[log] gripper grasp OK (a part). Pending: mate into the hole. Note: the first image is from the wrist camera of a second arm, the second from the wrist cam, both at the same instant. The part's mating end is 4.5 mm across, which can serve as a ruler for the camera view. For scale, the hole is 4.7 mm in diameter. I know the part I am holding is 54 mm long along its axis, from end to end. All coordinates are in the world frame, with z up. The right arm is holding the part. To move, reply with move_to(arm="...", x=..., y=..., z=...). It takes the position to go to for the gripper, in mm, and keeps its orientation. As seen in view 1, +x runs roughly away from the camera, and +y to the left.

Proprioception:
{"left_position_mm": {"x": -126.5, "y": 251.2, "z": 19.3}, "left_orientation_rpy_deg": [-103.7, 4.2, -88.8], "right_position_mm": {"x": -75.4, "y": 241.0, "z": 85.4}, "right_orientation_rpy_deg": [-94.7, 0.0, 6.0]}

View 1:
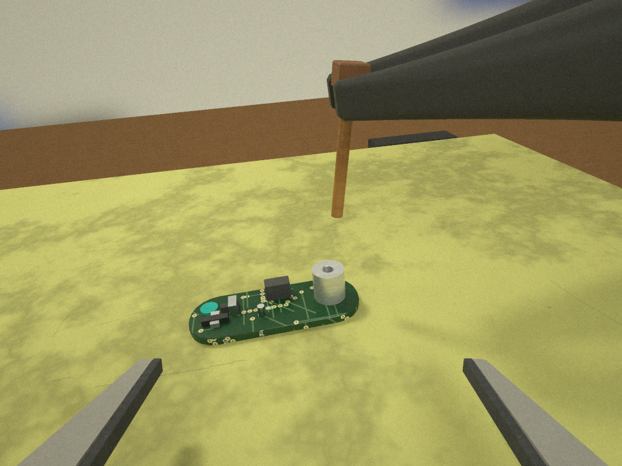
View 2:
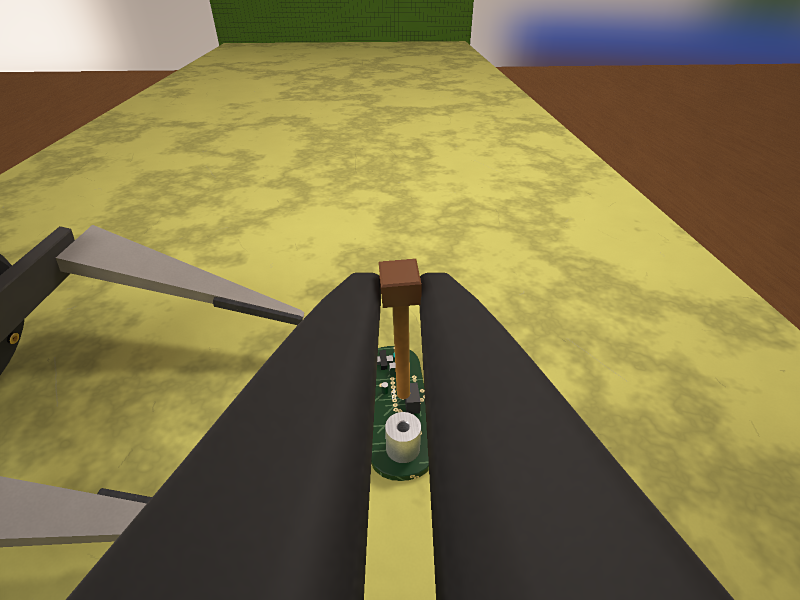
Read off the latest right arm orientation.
[-94.7, 0.0, 6.0]
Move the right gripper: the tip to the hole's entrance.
move_to(arm="right", x=-75.9, y=245.7, z=61.3)
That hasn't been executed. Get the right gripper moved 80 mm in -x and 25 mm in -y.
move_to(arm="right", x=-155.4, y=216.0, z=85.4)
